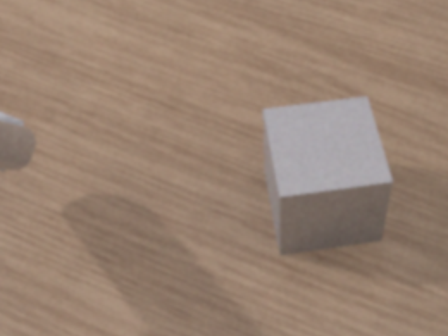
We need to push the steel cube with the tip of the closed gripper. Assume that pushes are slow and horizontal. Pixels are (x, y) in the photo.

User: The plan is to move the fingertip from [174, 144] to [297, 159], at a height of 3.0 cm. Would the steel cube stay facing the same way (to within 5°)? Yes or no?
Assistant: Yes
